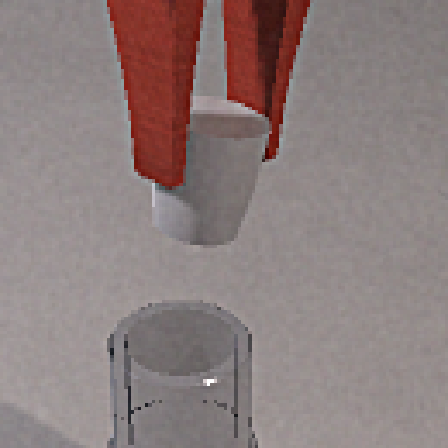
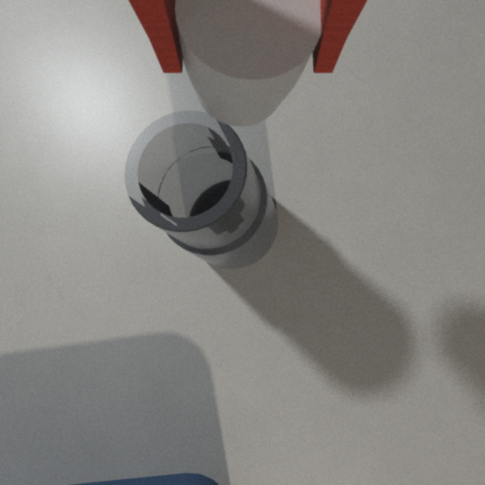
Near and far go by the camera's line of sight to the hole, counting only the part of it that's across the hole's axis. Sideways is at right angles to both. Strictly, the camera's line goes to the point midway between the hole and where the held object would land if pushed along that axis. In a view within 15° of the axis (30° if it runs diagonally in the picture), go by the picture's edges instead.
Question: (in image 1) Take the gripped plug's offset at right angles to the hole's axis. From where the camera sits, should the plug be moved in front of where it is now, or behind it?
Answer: in front
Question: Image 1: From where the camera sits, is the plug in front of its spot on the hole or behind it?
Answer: behind
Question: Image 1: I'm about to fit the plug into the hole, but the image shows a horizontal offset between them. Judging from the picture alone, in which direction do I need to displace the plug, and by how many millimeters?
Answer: Left, 3.5 mm.
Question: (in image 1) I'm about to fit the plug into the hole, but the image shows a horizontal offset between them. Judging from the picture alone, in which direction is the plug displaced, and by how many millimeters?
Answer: Right, 3.5 mm.
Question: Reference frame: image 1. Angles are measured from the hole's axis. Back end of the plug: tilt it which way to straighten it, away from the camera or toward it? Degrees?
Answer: Toward the camera, 9°
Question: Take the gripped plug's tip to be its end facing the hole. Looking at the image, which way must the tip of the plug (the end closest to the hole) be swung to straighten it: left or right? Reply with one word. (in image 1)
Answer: right
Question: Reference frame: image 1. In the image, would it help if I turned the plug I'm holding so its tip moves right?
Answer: Yes
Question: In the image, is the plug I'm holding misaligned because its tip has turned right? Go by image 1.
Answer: No
